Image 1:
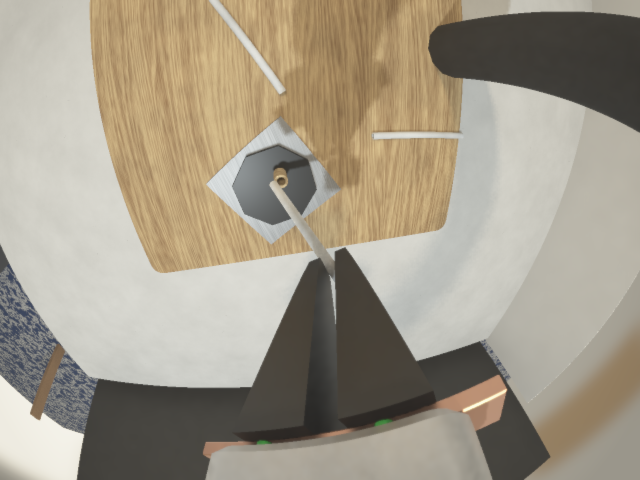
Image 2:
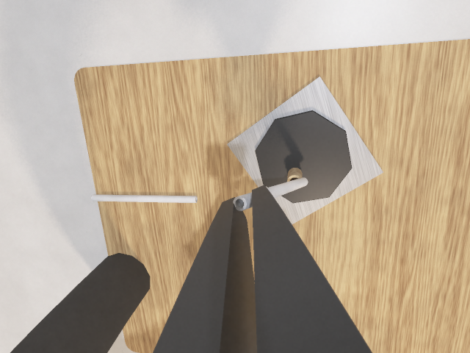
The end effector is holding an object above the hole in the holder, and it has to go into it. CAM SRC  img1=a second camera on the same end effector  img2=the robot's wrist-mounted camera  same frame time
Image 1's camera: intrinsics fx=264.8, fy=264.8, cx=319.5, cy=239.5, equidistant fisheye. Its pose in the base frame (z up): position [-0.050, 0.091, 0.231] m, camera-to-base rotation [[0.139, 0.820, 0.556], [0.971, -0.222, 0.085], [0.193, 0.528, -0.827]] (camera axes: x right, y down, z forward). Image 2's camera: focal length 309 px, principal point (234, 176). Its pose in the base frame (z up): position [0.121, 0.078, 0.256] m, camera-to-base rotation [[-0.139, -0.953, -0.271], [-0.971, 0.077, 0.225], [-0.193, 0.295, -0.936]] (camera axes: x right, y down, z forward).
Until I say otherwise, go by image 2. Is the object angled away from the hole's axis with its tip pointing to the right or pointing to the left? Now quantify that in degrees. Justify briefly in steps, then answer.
Tip at (303, 181)
50 mm back along its center line: (285, 188)
If it were straight, that would be at (304, 203)
The difference has a component of 19.2 px to the left
At about 1.41 px/mm, that's 19.2 / 1.41 = 13.6 mm
Its back end leans asin(13.6 / 50) = 16° that way, so its tip points to the right
So: Right, 16 degrees
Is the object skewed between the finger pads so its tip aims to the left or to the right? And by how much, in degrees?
Right, 17 degrees
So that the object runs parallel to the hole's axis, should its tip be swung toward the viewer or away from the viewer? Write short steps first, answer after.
Tip at (303, 181)
50 mm back along its center line: (285, 188)
If it were straight, that would be at (304, 203)
The difference has a component of 13.8 px toward the viewer
At about 1.3 px/mm, that's 13.8 / 1.3 = 10.6 mm
Its back end leans asin(10.6 / 50) = 12° that way, so its tip points away from the viewer
So: Toward
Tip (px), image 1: (273, 184)
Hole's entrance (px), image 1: (281, 181)
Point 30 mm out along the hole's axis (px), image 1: (283, 193)
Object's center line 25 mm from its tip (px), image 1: (283, 197)
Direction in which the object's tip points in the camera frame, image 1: [-0.46, -0.63, 0.63]
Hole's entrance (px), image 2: (294, 182)
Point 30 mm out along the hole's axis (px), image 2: (294, 194)
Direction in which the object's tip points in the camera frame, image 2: [0.46, -0.07, 0.88]
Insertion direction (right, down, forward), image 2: [0.19, -0.29, 0.94]
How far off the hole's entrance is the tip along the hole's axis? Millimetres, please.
Hard to tell from this far: probably 0 to 7 mm. A closer look would help.
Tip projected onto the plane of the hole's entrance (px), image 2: (303, 181)
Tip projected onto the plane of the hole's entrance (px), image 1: (273, 183)
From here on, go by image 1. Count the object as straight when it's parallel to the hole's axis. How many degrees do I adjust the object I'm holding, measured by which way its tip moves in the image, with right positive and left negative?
16°
